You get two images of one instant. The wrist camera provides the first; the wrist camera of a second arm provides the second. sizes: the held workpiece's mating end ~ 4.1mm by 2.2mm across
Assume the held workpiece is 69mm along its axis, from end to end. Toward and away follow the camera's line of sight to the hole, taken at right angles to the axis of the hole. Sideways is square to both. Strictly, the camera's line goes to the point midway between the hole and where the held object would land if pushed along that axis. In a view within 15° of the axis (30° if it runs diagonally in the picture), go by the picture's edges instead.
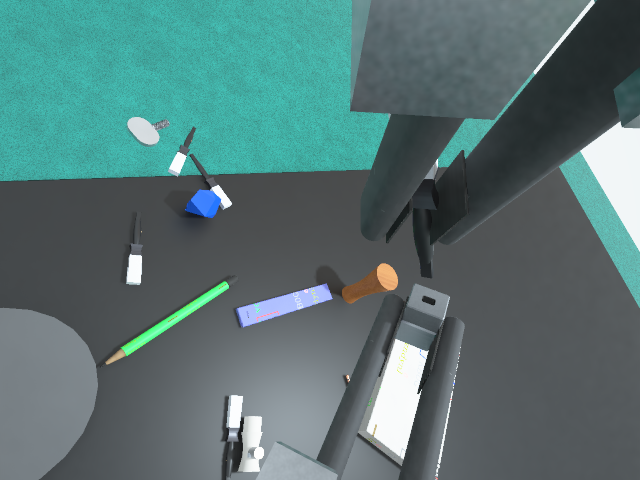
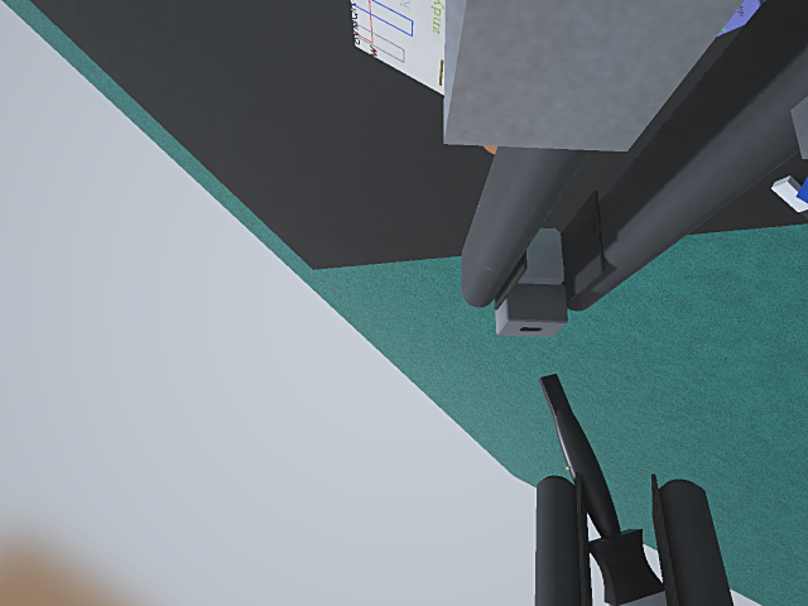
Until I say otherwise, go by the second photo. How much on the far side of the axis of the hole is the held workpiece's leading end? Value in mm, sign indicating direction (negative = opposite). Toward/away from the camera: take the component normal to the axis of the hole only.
2.6
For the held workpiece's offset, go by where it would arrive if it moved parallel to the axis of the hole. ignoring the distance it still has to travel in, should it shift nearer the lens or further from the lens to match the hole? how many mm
nearer the lens, 2.6 mm
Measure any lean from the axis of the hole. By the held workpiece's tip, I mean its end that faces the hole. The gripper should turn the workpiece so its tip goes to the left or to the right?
So the tip goes to the right.
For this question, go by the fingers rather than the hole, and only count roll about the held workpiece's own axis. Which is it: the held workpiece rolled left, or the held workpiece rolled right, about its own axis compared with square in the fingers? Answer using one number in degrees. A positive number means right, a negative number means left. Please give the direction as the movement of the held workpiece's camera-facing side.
23
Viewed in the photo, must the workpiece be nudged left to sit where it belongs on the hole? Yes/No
Yes
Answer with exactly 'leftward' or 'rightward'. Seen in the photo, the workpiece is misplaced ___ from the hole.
rightward
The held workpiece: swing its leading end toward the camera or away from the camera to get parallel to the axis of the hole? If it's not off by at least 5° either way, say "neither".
neither
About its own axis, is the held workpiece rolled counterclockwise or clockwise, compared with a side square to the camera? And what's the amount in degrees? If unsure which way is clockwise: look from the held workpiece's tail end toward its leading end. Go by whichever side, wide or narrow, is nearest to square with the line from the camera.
Hard to tell from this view: probably between 38° clockwise and 6° clockwise. I'd look again from closer, or from another side.
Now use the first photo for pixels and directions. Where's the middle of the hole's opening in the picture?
[428, 300]
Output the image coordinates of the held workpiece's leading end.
[427, 275]
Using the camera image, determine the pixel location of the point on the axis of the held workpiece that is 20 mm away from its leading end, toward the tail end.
[423, 234]
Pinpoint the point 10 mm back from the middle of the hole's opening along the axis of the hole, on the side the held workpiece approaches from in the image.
[436, 283]
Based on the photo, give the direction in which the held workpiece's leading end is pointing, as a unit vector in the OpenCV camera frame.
[0.24, 0.71, 0.66]
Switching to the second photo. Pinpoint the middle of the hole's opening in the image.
[530, 329]
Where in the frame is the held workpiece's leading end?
[547, 376]
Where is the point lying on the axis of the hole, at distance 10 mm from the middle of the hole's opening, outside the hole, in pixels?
[533, 372]
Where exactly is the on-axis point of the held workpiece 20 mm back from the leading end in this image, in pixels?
[583, 466]
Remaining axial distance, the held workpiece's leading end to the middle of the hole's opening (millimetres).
10.5 mm
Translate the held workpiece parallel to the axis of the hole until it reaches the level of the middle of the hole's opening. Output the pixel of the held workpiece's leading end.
[544, 332]
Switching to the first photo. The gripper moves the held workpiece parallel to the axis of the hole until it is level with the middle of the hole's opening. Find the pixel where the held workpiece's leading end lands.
[420, 293]
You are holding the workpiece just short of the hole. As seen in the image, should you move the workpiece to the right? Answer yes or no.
Yes
